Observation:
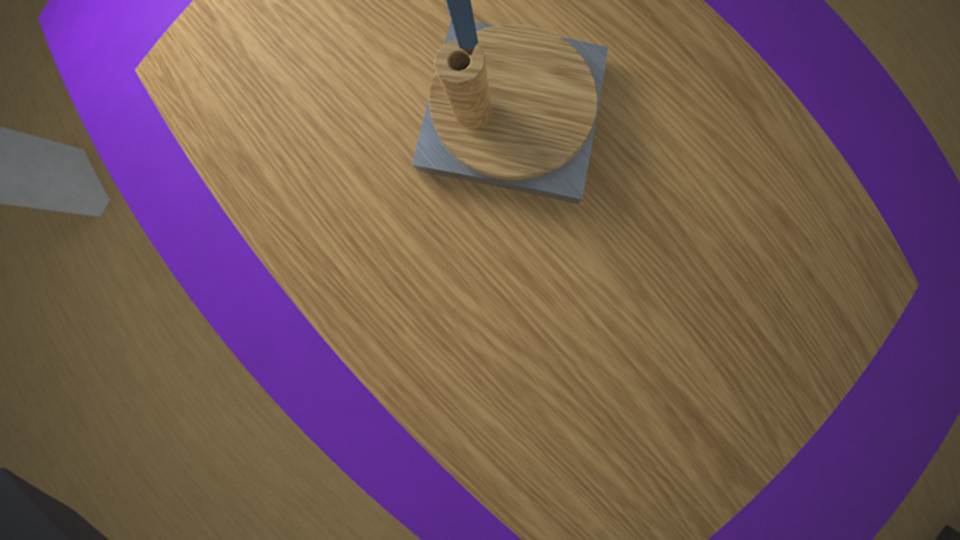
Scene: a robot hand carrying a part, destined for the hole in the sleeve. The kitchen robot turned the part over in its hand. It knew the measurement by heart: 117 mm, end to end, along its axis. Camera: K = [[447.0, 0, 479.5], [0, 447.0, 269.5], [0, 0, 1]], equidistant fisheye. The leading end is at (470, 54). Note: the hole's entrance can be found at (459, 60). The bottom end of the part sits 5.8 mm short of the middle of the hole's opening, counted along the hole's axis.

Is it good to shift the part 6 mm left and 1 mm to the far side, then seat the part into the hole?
Yes. It's already straight, so go ahead.
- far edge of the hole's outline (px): (457, 51)
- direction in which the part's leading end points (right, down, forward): [0.08, 0.01, 1.00]
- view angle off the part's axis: 28.5°
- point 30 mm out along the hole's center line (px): (450, 30)
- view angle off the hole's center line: 28.1°
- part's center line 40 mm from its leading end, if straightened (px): (460, 10)
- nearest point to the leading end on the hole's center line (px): (457, 55)
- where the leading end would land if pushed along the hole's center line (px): (471, 60)
